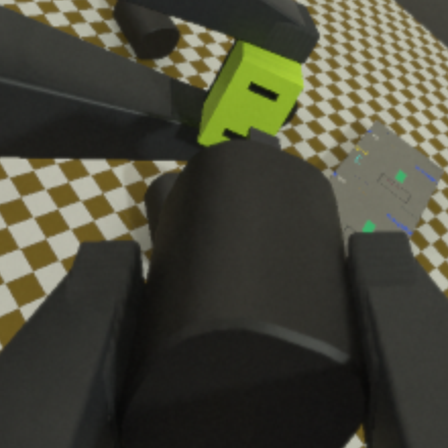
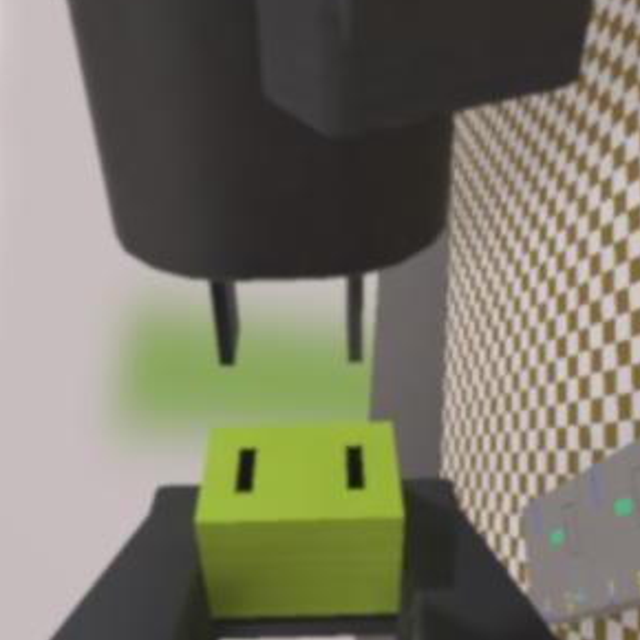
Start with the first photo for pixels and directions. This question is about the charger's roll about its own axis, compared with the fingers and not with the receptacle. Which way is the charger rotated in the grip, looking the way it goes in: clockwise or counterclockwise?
clockwise
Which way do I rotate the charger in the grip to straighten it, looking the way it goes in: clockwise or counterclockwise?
counterclockwise
